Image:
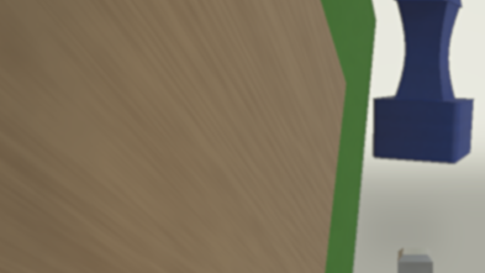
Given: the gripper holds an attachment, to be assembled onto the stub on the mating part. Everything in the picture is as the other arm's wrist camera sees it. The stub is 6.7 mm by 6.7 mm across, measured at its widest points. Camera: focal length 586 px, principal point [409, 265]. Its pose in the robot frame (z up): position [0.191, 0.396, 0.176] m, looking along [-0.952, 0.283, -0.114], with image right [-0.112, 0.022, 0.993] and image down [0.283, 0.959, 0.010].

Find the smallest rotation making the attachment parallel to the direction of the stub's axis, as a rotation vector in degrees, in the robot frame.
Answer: [2, 0, 0]
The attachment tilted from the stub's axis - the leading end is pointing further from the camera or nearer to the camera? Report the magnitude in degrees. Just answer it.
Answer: 0°
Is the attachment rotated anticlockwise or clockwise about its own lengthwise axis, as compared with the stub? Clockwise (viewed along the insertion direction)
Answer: clockwise
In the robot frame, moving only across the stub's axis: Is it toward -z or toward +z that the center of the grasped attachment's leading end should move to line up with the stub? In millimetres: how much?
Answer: -z, 1.5 mm
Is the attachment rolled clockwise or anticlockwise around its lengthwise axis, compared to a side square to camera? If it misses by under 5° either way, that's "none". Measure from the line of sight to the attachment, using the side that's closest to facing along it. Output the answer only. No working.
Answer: clockwise
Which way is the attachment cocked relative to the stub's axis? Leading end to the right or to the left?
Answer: left
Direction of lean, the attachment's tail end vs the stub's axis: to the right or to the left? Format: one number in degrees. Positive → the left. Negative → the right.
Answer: -2
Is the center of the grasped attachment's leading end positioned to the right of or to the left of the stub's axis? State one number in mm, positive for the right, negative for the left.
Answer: +1.4
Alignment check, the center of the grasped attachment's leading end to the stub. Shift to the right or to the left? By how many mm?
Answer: left, 1.4 mm
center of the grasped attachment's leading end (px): [423, 155]
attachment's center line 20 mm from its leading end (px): [428, 36]
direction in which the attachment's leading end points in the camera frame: [-0.03, 0.95, 0.32]
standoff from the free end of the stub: 18.2 mm
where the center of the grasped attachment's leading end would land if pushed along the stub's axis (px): [422, 252]
